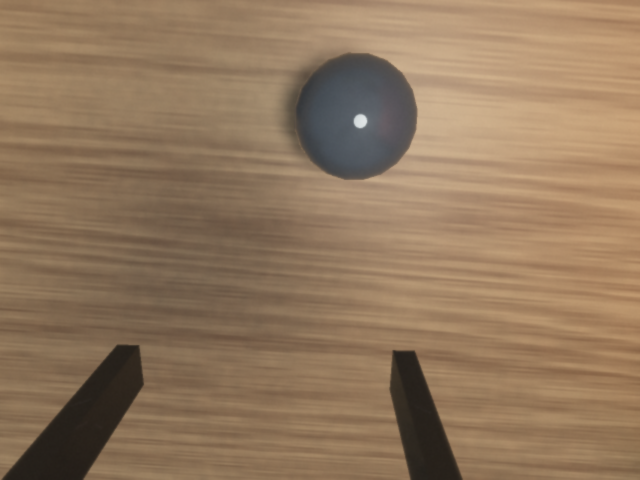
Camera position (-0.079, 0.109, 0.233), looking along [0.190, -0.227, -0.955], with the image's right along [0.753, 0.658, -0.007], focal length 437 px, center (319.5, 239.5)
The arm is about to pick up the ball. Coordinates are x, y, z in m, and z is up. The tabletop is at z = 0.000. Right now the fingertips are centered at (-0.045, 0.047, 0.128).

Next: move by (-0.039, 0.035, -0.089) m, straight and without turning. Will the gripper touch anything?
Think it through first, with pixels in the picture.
Path of the gripper's tip: (267, 364) to (272, 143)
Height above the table: 0.128 m to 0.039 m
After 0.090 m, a finger hits the ball at (358, 153).
Answer: Yes.

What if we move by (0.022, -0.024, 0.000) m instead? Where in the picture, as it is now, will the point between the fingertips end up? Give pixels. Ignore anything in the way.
(273, 461)

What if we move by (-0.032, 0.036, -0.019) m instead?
(266, 179)
